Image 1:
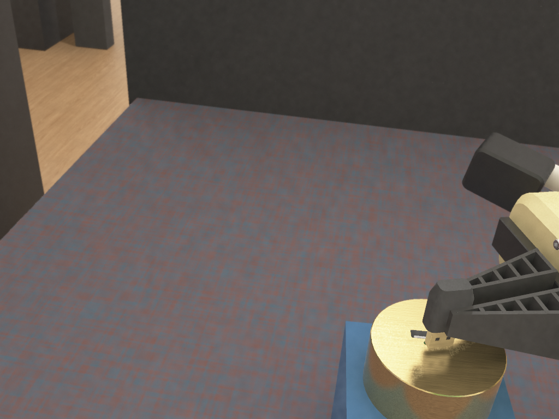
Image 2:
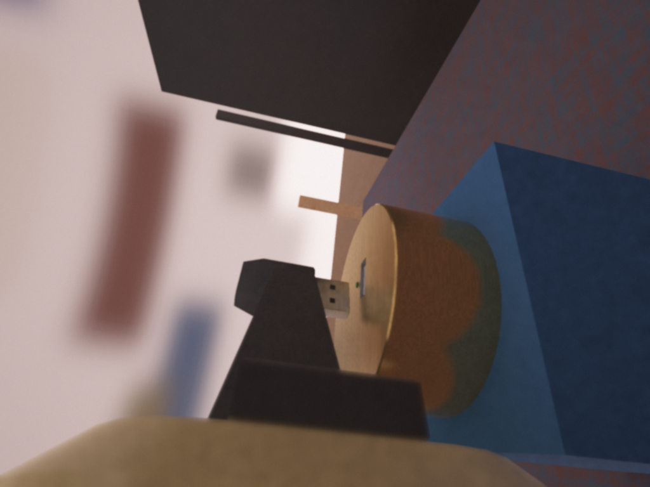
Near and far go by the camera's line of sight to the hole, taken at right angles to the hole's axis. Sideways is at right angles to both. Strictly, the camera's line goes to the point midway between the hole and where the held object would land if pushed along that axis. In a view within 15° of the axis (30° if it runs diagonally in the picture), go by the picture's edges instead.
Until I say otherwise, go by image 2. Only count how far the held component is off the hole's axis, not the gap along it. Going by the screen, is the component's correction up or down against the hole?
The correction is up on the screen.

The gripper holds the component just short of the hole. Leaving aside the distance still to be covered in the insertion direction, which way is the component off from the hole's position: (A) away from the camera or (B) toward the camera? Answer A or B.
A

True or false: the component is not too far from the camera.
False

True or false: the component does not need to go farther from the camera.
True
